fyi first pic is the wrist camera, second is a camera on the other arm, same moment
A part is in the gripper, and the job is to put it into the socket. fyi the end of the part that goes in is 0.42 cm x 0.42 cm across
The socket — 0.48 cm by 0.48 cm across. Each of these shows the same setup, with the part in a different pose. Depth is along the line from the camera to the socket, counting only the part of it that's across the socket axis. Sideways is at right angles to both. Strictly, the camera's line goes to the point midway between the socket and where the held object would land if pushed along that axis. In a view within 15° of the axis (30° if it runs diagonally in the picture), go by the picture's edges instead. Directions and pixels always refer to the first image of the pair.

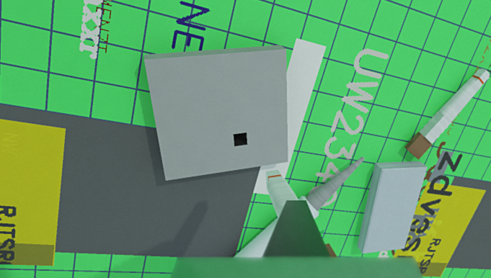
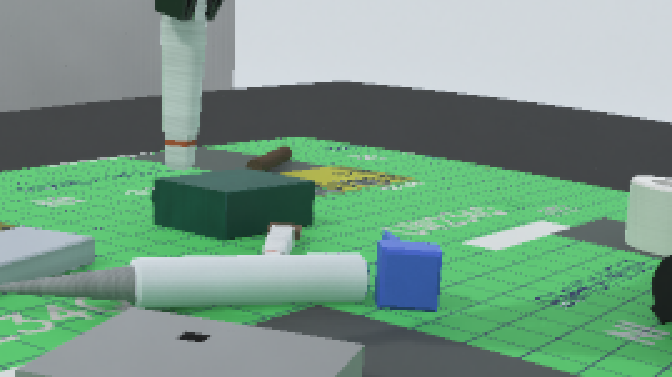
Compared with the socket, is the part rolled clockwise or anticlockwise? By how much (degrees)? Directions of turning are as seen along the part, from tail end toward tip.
0°
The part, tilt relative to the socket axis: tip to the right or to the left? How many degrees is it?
1° right
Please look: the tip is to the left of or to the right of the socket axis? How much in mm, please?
3.6 mm right
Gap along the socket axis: 31.1 mm

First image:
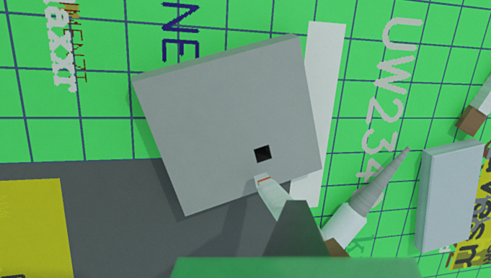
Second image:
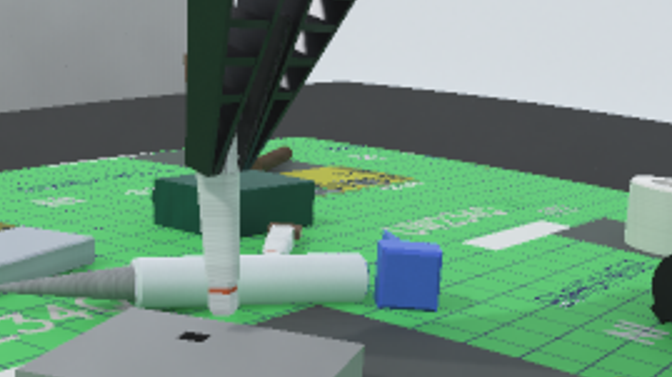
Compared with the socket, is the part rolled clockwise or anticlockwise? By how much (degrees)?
3° clockwise
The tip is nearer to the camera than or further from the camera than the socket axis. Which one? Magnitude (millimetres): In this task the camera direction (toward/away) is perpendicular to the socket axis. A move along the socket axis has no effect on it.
5.1 mm further
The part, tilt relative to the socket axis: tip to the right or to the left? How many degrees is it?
5° left
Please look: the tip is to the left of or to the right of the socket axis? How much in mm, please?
5.0 mm left
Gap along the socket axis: 3.4 mm
